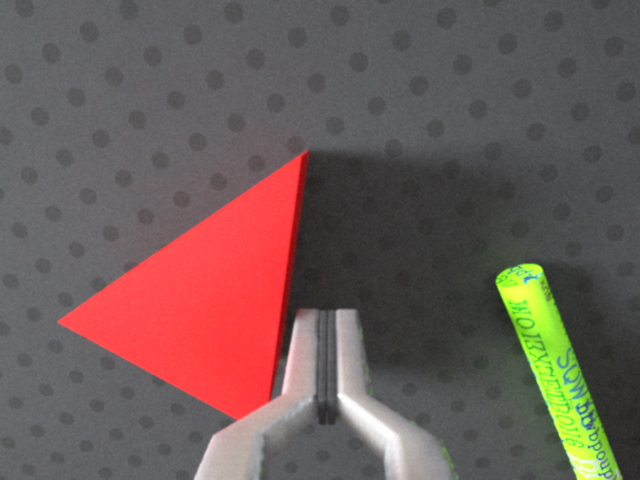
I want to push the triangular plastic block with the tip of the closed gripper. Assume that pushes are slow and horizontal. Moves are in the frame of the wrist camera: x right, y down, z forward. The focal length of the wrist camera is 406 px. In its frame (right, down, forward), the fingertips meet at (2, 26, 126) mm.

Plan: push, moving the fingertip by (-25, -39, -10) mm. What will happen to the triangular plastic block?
It slides, and turns counterclockwise by about 30° (seen from above).

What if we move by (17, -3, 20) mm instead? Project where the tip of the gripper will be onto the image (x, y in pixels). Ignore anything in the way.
(374, 303)
